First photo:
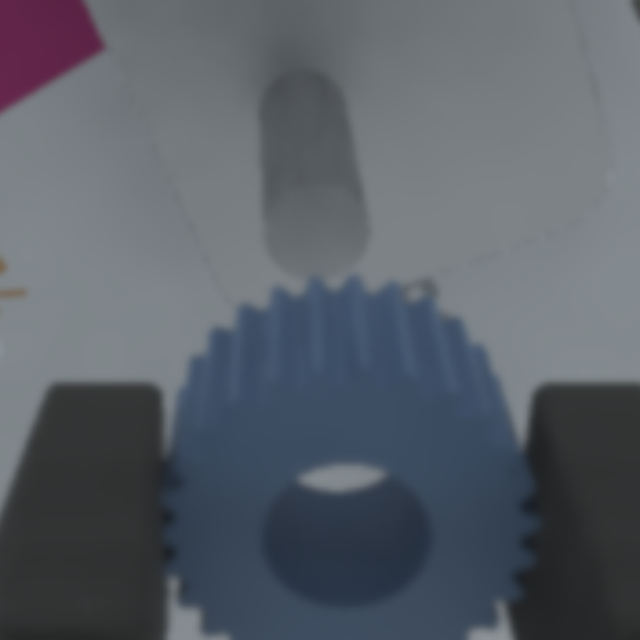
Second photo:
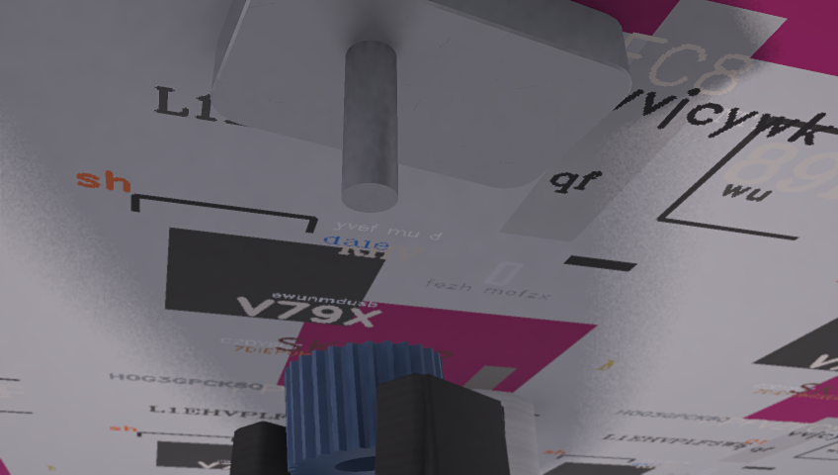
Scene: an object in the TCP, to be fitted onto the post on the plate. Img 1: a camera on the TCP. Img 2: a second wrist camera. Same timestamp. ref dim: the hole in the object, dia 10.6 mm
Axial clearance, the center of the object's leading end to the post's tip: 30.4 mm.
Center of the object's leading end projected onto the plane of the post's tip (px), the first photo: (317, 242)
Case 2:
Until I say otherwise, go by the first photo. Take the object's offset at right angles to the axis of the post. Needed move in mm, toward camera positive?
0.9 mm
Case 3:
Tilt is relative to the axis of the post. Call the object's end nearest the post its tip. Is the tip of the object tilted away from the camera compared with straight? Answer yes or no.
yes
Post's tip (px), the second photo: (369, 198)
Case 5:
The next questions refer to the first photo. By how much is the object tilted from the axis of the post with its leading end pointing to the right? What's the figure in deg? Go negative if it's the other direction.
+1
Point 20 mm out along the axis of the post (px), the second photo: (368, 305)
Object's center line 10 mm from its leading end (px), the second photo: (368, 432)
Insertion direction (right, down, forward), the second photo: [-0.02, -0.88, 0.48]
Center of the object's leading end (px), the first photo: (338, 427)
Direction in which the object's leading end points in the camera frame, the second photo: [-0.11, -0.89, 0.44]
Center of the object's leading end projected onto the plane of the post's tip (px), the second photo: (365, 196)
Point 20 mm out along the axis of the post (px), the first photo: (329, 343)
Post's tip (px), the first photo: (316, 233)
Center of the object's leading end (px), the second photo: (363, 367)
